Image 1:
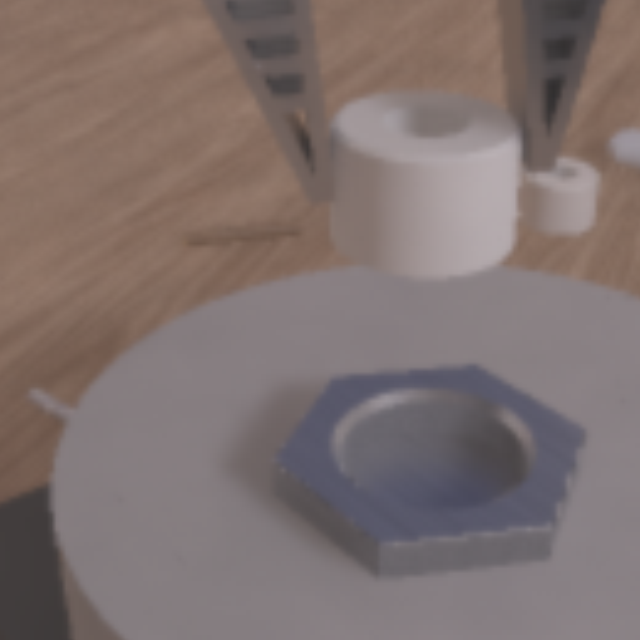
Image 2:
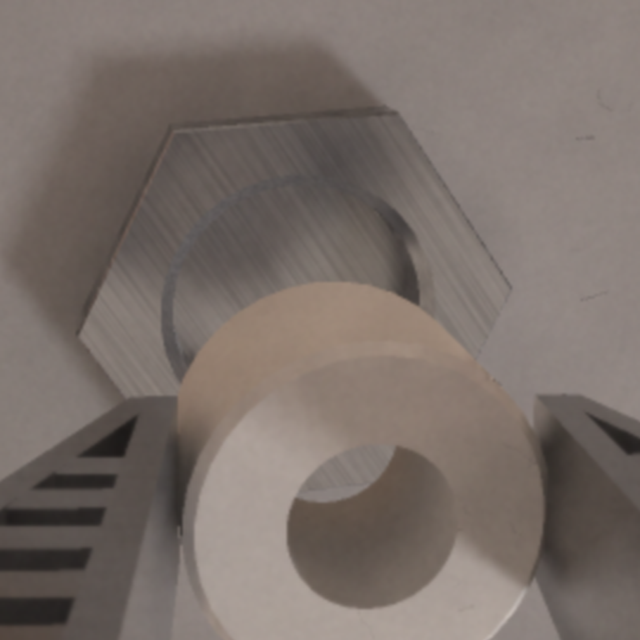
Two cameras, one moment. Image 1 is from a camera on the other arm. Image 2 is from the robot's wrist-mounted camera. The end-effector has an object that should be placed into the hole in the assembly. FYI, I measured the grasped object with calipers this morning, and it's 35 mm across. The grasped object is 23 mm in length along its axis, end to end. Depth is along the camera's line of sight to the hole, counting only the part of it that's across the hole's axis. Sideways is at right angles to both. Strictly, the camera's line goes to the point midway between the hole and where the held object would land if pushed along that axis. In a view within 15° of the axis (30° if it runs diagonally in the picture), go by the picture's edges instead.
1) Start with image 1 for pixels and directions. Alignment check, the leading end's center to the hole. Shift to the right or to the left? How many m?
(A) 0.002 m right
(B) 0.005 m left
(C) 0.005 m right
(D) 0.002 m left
C
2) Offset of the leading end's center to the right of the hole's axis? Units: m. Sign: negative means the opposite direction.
-0.005
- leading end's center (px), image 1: [422, 233]
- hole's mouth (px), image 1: [434, 445]
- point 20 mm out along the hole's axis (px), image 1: [440, 365]
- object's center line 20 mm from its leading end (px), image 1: [426, 135]
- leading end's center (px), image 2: [327, 434]
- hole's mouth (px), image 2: [300, 312]
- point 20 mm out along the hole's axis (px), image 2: [323, 351]
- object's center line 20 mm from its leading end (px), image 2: [366, 513]
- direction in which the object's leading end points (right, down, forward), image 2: [-0.15, -0.17, 0.98]
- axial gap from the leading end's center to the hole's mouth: 0.050 m
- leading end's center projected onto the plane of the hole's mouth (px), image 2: [268, 312]
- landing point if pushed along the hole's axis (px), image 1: [410, 446]
